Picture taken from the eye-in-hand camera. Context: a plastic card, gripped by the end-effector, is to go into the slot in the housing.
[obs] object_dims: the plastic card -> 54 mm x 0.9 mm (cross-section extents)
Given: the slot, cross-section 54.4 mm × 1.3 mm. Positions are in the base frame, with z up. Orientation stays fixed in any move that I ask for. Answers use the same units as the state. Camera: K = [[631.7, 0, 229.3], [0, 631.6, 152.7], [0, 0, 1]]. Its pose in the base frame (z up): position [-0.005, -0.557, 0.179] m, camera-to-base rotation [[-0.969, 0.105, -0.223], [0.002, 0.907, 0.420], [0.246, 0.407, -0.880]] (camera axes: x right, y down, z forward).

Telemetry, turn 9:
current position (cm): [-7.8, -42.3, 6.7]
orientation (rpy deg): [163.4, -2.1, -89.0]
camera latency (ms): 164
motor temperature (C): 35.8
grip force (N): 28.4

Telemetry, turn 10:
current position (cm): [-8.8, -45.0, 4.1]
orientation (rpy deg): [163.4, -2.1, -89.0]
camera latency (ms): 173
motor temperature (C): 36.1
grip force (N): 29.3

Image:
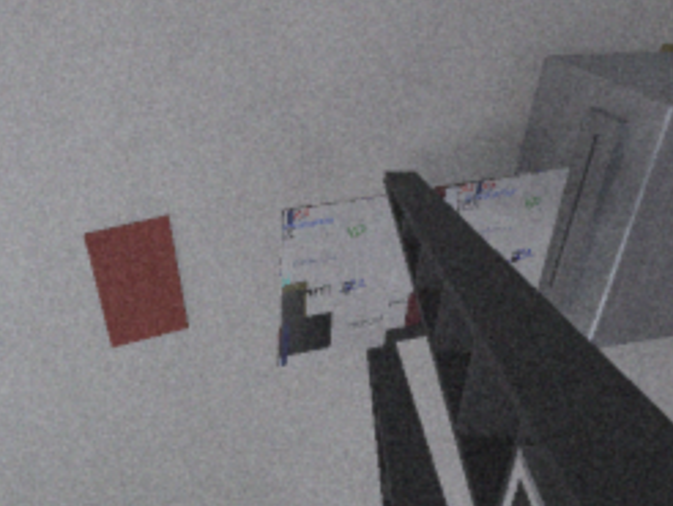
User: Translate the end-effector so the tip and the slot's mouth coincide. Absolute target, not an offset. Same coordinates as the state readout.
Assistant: [-9.9, -45.6, 3.6]
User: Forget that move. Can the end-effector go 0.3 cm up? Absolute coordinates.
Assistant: [-8.8, -45.0, 4.4]
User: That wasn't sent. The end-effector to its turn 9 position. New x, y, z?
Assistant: [-7.8, -42.3, 6.7]
